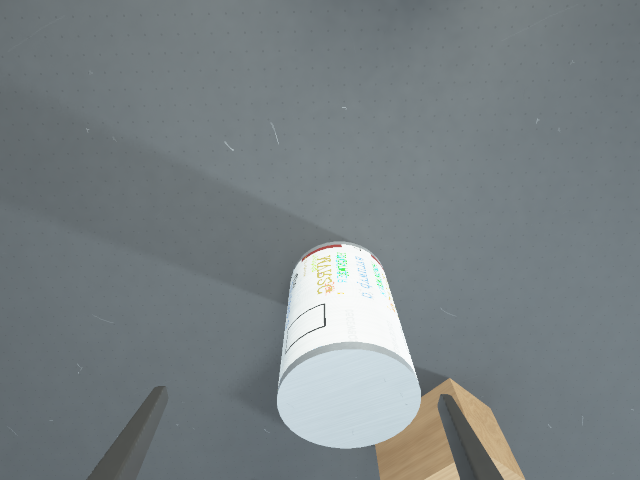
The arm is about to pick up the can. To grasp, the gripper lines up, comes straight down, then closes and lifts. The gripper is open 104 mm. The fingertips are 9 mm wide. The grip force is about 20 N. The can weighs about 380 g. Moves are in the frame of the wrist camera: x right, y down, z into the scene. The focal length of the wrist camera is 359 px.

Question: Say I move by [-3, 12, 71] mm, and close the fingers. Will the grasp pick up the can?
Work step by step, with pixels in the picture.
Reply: Open fingertips: [213, 361] and [392, 367]
Their height above the table: 83 mm
Way in: a finger hits the can at [409, 401].
Answer: No.

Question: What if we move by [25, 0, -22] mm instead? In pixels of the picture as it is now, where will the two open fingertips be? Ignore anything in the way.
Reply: [216, 421] and [537, 429]

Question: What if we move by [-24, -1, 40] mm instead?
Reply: [153, 355] and [364, 361]

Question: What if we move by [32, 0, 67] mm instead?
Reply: [274, 342] and [456, 347]
